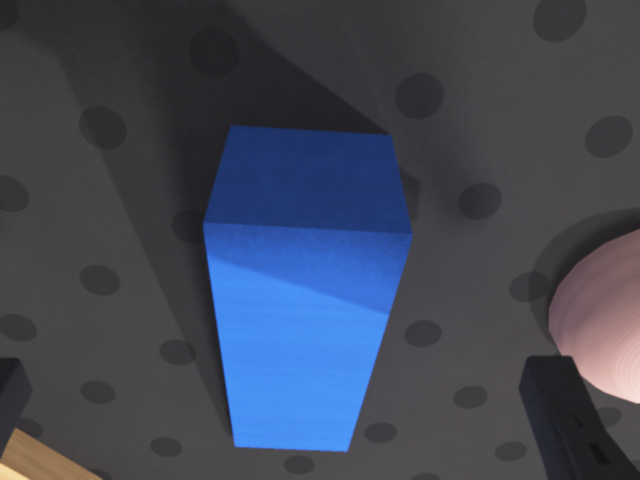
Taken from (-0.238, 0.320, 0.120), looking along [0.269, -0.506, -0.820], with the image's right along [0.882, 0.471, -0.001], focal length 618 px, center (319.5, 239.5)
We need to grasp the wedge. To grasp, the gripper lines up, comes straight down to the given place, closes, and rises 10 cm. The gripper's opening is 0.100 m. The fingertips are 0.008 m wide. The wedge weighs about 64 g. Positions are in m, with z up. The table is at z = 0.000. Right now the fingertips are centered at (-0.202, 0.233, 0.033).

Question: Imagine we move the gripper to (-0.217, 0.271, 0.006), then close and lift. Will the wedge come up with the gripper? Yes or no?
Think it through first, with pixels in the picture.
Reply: Open fingertips: (47, 133) and (546, 130)
Their height above the table: 0.006 m
Way in: clear.
The fingers overlap it by 0.031 m from their tips.
Width at the pads: 0.033 m
Once gripped, the pads press on it head-on.
Weight: about 64 g
Center of mass: (301, 303), 0.037 m horizontally from the middle of where it's gripped
The pads can hold that.
Answer: Yes

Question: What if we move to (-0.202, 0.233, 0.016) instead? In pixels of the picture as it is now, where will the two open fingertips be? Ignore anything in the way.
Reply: (57, 319) and (501, 317)

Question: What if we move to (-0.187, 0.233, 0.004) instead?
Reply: (133, 307) and (537, 305)
